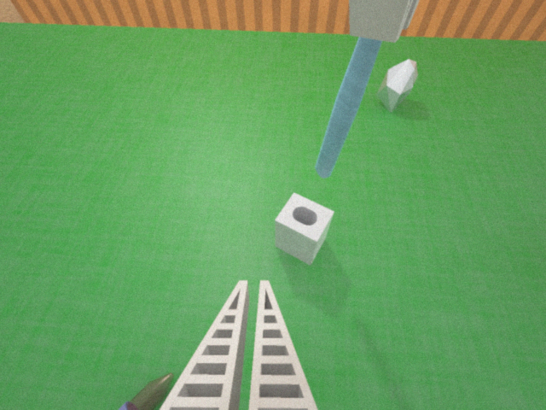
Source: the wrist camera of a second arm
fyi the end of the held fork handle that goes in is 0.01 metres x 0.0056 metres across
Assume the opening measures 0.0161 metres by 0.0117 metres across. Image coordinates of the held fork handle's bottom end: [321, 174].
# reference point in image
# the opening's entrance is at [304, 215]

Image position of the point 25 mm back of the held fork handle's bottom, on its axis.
[331, 147]
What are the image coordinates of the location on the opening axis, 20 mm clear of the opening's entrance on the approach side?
[307, 197]
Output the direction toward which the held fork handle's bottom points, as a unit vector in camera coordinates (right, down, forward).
[-0.03, 0.41, 0.91]
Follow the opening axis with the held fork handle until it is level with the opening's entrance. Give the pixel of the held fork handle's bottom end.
[315, 202]
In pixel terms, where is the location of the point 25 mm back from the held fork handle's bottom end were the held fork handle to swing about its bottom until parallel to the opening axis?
[328, 140]
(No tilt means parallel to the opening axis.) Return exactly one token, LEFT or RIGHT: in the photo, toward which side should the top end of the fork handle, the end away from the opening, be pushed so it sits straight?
LEFT
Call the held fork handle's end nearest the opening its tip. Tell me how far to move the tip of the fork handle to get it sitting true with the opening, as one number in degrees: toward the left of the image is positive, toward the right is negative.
-4°
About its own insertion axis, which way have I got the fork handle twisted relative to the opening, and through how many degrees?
Clockwise, through 19 degrees.
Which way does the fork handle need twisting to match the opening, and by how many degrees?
Counterclockwise, 19°
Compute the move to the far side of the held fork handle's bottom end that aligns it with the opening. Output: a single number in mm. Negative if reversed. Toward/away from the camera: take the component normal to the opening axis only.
-11.2
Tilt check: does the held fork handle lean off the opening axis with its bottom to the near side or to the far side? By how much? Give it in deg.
far side, 9 deg
